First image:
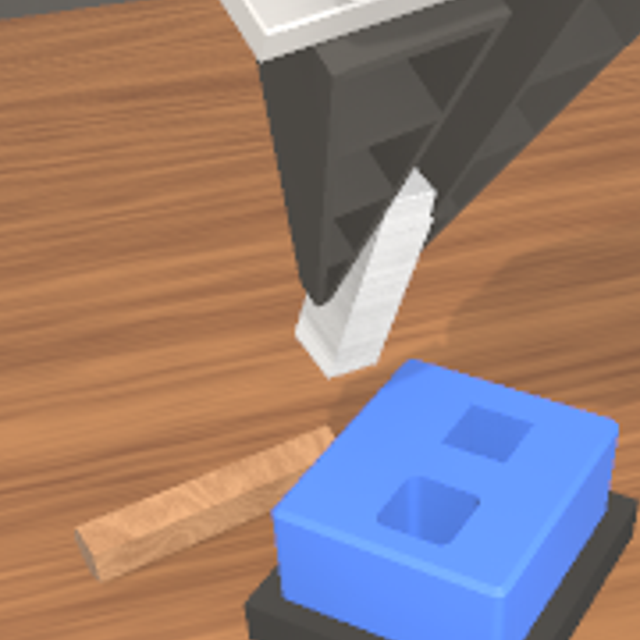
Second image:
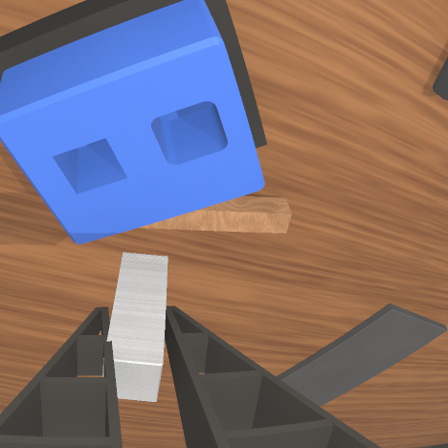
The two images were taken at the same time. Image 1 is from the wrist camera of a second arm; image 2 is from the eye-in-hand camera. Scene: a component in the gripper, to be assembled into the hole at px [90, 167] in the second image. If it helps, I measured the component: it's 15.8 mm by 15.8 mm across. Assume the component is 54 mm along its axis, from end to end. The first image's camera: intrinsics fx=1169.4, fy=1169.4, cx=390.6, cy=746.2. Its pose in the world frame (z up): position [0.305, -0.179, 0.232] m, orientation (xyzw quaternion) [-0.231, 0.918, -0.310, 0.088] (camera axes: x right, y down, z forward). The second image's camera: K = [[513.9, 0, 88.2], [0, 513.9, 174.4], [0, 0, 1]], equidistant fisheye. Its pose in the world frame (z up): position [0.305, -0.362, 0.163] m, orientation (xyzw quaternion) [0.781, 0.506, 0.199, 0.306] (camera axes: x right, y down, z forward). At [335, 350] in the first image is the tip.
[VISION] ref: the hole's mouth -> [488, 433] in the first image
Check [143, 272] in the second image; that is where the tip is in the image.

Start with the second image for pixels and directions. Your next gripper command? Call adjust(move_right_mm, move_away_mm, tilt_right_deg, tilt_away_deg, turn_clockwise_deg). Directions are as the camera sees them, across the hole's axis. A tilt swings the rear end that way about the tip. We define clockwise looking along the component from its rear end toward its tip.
adjust(-15.8, -41.0, 7, 19, -24)
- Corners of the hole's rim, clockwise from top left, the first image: [472, 404], [534, 423], [504, 463], [440, 442]
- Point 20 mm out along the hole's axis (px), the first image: [491, 365]
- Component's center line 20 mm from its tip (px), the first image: [356, 290]
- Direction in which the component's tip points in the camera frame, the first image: [-0.30, 0.45, 0.84]
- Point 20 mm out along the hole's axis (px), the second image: [90, 214]
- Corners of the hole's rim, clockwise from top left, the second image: [52, 156], [105, 138], [127, 178], [76, 194]
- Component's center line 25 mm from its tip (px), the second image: [138, 316]
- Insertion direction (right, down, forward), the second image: [0.00, -0.68, 0.73]
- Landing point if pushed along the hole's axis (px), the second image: [141, 247]
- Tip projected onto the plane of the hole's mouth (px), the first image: [337, 388]
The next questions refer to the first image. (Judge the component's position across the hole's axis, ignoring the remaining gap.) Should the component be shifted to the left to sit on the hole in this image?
No
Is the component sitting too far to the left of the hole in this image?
Yes
